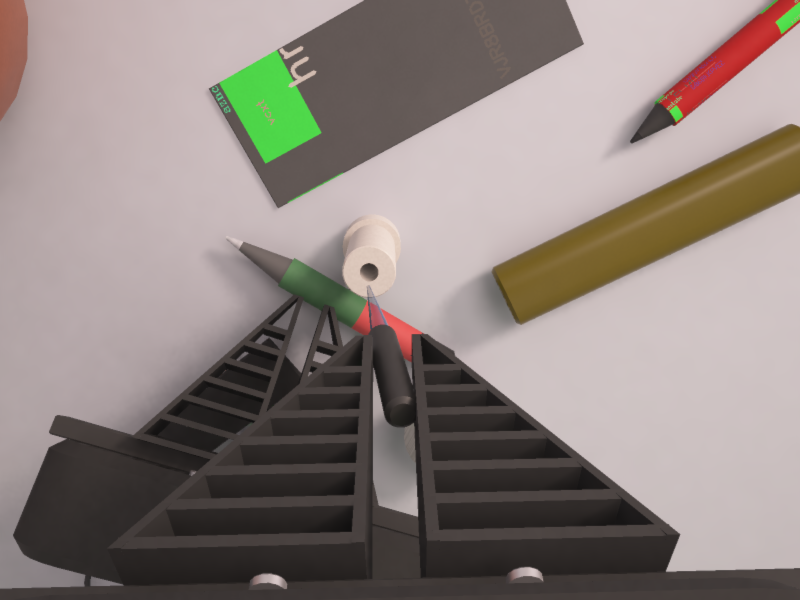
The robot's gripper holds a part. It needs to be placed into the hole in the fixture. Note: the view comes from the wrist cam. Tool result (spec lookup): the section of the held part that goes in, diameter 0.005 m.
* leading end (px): [368, 286]
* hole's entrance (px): [369, 272]
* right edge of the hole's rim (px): [378, 272]
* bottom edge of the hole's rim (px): [369, 281]
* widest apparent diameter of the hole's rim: 19 px
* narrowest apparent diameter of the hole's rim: 18 px
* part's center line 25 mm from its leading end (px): [377, 321]
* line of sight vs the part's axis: 21 degrees
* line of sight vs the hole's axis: 14 degrees
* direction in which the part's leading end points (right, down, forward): [-0.14, -0.37, 0.92]
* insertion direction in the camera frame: [-0.02, -0.29, 0.96]
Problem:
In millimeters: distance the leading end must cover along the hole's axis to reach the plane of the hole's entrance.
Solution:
Hard to tell from nearly end-on: probably 0 to 21 mm. A side view would help.
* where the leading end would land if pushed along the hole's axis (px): [369, 275]
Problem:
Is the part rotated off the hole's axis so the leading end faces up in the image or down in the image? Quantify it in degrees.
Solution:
5 degrees up
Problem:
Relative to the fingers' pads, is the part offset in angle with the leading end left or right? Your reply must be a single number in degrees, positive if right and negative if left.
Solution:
-7
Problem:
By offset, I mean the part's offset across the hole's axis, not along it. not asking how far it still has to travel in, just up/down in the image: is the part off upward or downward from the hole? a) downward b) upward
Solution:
a
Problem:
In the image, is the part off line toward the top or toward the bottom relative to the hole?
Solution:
Toward the bottom
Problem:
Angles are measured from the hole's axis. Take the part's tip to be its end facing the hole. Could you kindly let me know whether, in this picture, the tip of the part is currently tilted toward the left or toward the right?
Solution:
The tip is tilted toward the left.
